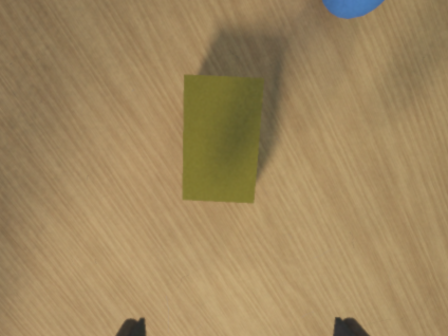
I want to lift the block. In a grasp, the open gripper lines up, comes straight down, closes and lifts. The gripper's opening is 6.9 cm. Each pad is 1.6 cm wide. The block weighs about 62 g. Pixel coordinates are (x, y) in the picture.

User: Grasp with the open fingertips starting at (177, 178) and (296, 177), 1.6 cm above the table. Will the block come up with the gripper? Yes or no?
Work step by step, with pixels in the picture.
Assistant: Way in: clear.
The fingers overlap it by 1.2 cm from their tips.
Width at the pads: 3.9 cm
Once gripped, the pads press on it head-on.
Weight: about 62 g
Center of mass: (220, 144), 1.9 cm horizontally from the middle of where it's gripped
The pads can hold that.
Answer: Yes
